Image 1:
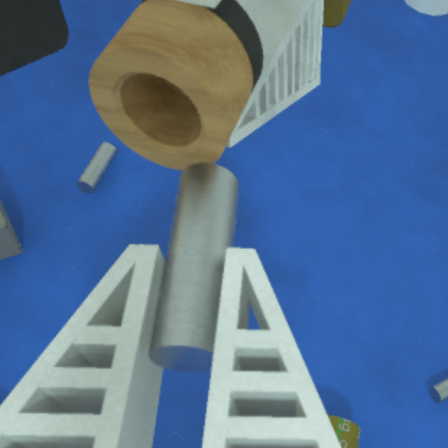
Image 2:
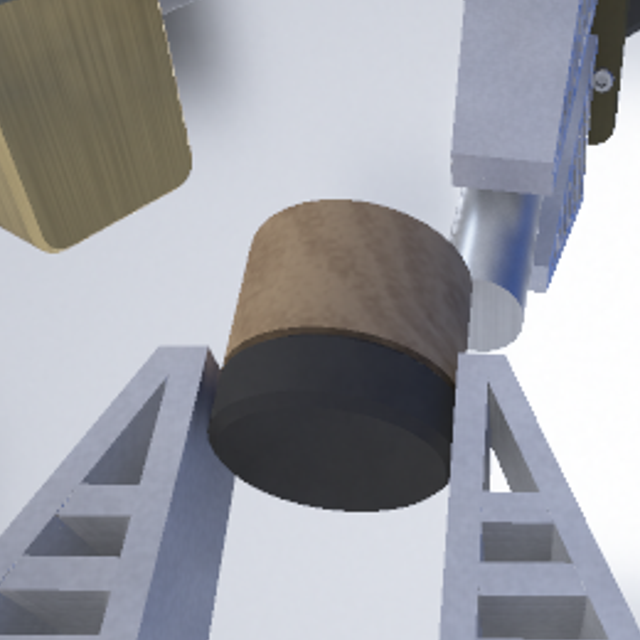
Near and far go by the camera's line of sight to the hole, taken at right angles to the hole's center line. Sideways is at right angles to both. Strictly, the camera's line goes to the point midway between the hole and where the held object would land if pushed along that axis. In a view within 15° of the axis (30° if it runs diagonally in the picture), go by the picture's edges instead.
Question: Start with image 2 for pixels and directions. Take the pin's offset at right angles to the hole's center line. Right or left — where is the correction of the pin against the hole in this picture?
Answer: Left
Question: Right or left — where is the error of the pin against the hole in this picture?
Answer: Right
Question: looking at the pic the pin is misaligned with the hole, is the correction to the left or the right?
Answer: to the left
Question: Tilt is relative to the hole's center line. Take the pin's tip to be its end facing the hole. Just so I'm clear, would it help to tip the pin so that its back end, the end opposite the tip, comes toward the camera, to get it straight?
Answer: Yes
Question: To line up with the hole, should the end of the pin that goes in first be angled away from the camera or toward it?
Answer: away
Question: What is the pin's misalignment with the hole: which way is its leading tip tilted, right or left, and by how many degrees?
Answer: Left, 5.5 degrees
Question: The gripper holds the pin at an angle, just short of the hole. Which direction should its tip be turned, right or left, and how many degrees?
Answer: Right, 5.5 degrees
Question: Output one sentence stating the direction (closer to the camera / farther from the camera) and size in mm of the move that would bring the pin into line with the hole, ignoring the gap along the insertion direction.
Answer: Move it 6.0 mm closer to the camera.
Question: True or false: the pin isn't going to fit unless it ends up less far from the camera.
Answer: True
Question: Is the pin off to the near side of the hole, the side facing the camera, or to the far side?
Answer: far
